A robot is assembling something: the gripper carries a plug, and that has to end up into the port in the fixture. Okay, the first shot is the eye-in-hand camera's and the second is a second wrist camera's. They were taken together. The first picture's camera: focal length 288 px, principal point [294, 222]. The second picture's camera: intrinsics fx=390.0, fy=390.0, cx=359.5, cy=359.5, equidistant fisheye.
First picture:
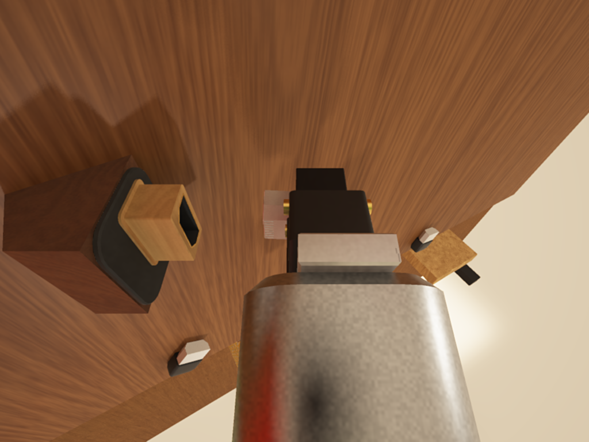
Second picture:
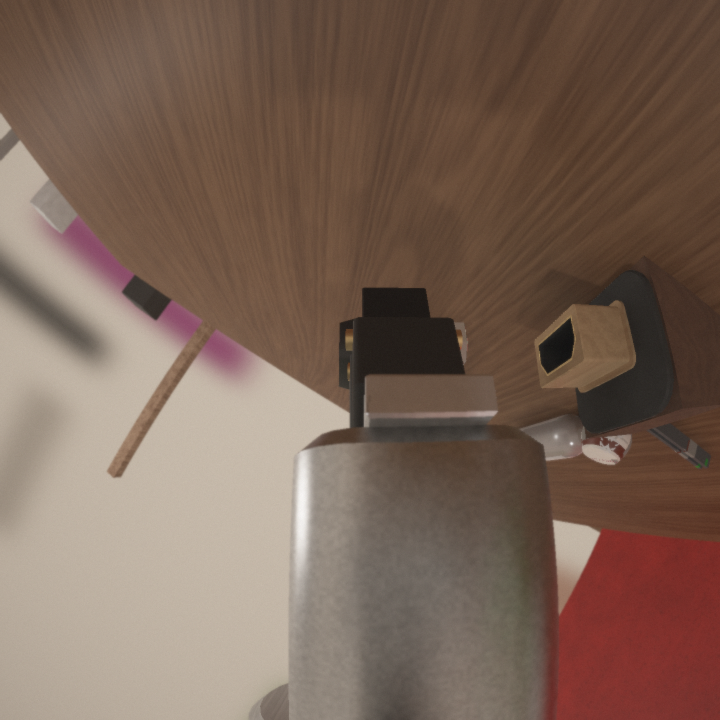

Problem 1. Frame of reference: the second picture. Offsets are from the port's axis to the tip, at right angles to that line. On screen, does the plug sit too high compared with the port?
No
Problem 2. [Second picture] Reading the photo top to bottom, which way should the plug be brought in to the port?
Toward the top
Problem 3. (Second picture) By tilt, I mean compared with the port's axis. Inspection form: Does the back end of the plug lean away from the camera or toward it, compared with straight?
The back end leans 3° toward the camera.
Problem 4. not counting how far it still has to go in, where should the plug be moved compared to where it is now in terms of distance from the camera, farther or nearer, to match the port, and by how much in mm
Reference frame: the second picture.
nearer, 5.2 mm
